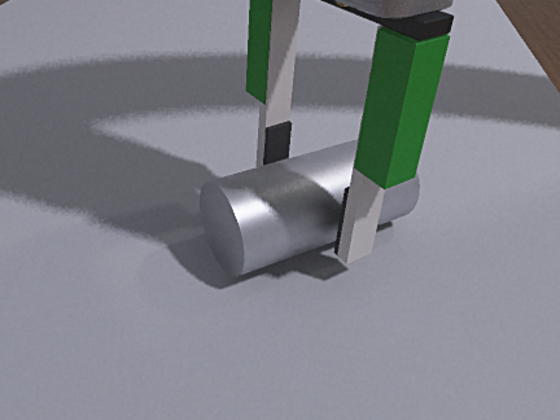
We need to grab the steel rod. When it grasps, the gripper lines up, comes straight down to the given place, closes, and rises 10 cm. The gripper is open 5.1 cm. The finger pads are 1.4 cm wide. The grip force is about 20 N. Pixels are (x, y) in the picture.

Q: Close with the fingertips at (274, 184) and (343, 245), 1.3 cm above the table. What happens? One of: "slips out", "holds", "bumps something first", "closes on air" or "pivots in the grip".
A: holds
